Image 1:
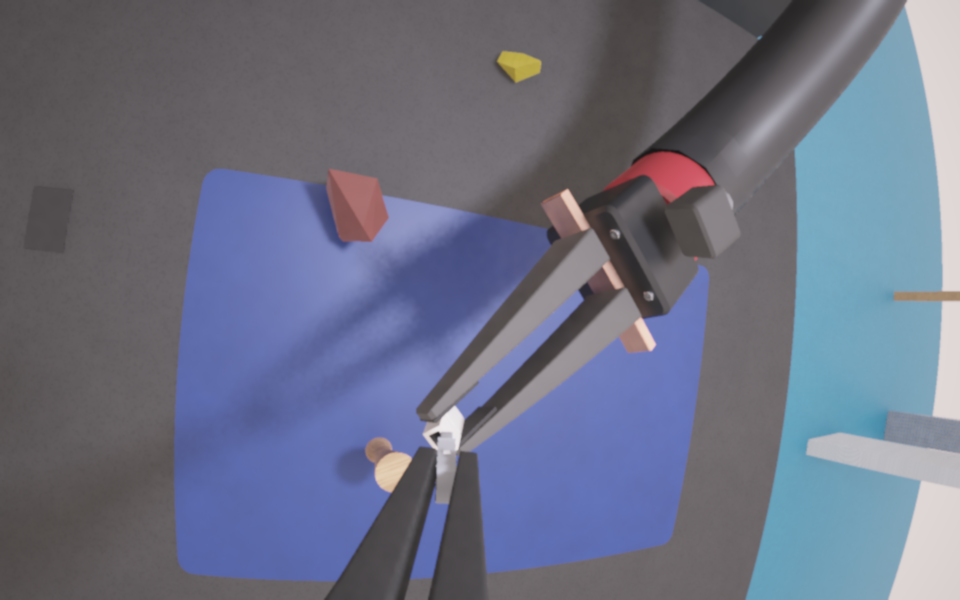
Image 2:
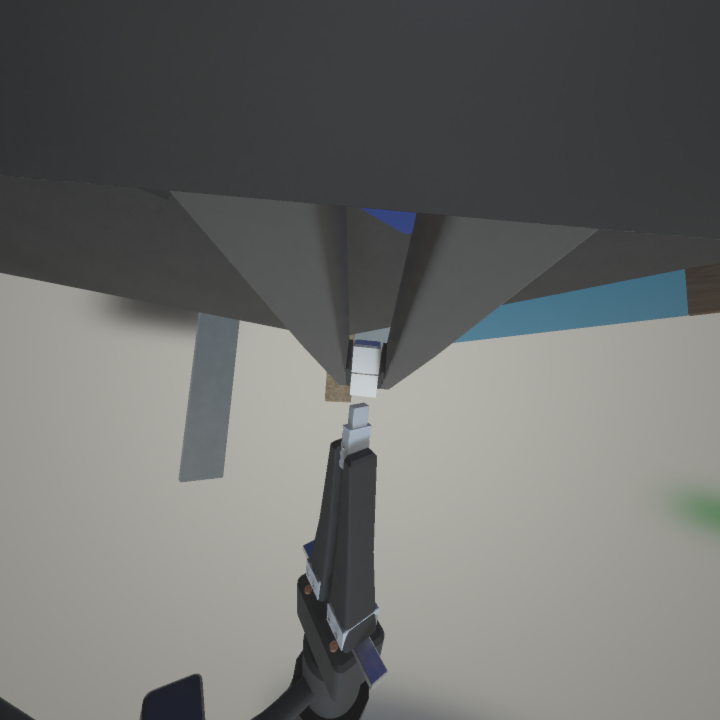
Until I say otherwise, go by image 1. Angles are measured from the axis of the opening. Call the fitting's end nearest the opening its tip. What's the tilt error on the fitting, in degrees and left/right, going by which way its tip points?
5.9° left
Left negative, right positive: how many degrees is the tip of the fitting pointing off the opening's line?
-5.9°
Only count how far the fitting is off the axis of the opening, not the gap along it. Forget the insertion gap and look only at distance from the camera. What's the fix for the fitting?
Move it away from the camera.
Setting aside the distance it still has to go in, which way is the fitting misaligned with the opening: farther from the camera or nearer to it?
Nearer
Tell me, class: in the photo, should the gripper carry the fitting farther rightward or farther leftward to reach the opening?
It should carry it farther leftward.
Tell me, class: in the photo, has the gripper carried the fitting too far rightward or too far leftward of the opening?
It has carried it too far rightward.
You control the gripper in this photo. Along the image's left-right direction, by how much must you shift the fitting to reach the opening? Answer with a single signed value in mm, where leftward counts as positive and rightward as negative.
+2.0 mm
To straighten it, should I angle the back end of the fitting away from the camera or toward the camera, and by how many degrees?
Away from the camera, 7.2 degrees
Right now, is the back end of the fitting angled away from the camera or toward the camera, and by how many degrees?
Toward the camera, 7.2 degrees
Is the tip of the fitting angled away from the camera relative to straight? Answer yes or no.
yes
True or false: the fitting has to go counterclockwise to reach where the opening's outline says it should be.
True.
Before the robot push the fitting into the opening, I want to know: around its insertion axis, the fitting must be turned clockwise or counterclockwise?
Counterclockwise
